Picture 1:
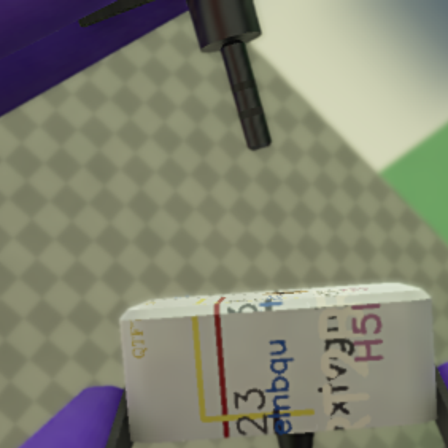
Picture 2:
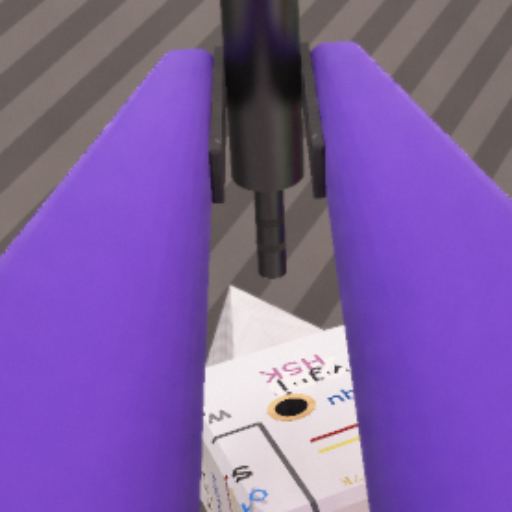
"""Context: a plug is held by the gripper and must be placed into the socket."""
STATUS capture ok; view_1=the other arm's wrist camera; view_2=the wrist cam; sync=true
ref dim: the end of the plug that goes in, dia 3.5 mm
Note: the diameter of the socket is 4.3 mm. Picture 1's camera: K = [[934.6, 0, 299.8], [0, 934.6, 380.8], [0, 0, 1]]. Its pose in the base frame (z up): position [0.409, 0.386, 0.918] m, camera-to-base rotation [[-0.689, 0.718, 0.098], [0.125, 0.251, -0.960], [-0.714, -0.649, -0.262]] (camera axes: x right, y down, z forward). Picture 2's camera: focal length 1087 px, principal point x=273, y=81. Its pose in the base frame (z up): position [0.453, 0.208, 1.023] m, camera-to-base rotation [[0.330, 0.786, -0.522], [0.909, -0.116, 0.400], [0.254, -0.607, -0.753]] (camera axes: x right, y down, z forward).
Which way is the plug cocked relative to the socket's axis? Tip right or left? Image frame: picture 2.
Left
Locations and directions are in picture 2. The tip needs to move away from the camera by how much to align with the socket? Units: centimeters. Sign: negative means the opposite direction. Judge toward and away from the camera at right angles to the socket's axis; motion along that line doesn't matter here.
0.19
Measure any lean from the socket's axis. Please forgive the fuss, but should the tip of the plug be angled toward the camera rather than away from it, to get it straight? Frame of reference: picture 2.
Yes
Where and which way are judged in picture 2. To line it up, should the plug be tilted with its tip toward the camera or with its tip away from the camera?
Tilt it 11° with its tip toward the camera.
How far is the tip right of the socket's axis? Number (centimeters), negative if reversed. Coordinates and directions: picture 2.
0.04
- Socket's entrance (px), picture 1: x=285, y=293
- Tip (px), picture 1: x=261, y=149
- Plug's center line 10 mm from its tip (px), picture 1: x=240, y=73
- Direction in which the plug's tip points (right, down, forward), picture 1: [0.27, 0.95, 0.18]
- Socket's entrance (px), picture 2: x=291, y=407
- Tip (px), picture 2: x=272, y=274
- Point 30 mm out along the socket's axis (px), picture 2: x=255, y=187
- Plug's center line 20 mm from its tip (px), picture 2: x=265, y=127
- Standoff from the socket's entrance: 1.93 cm
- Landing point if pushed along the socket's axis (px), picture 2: x=295, y=414
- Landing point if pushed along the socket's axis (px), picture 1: x=271, y=293
